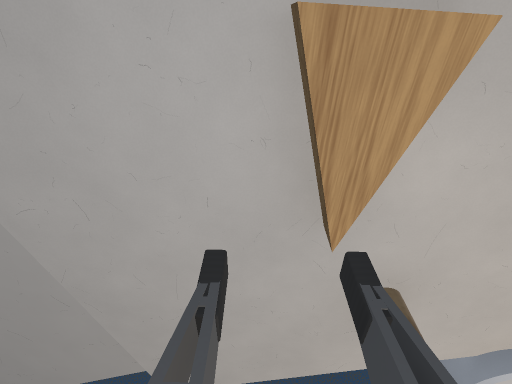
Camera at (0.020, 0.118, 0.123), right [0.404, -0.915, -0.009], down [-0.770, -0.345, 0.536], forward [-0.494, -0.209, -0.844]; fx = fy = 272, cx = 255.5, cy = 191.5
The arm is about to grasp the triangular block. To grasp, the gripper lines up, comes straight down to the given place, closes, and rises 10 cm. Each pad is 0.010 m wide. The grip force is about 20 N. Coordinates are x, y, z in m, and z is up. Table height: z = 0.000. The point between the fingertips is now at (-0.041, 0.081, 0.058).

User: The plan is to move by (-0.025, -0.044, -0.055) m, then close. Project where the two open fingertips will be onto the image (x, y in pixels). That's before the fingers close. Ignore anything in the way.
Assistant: (291, 241) and (356, 242)

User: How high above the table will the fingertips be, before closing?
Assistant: 0.003 m

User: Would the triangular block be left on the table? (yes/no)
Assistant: yes

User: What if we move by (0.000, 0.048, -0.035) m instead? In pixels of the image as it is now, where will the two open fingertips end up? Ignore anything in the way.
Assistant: (127, 164) and (221, 166)

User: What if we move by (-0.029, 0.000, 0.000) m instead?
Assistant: (201, 309) and (300, 311)
